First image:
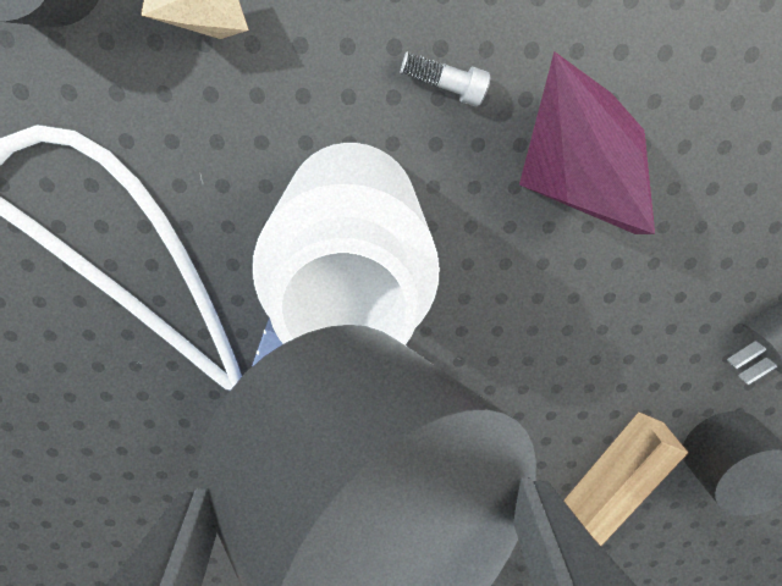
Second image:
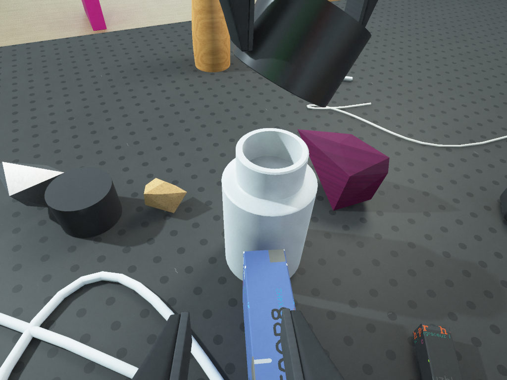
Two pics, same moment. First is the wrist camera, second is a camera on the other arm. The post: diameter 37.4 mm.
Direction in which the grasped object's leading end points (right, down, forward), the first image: [-0.57, -0.33, 0.75]
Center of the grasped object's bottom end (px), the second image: [280, 79]

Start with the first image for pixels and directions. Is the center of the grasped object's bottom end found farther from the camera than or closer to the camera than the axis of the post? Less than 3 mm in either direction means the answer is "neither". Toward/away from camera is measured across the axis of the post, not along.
Farther
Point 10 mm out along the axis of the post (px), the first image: [343, 330]
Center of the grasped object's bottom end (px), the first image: [323, 437]
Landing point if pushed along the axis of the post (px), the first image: [335, 328]
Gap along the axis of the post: 40.4 mm

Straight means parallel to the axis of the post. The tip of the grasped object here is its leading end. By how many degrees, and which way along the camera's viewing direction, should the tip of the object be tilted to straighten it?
6° toward the camera

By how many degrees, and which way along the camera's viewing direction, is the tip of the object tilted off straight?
6° away from the camera

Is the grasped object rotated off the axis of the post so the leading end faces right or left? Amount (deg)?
31° left
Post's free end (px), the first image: [344, 310]
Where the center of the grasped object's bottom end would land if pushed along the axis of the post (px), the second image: [272, 155]
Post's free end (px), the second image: [272, 148]

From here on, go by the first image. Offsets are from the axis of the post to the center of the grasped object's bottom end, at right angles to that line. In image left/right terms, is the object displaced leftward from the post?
Yes

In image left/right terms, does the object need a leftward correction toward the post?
No
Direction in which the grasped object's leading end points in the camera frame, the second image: [-0.48, 0.78, 0.41]
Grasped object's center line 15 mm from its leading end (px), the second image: [299, 44]
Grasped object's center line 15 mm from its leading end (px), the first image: [367, 488]

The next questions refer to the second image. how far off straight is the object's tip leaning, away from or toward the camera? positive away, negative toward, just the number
-20°

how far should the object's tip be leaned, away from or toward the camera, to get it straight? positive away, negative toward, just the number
+20°

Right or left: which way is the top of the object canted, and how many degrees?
Right, 25 degrees
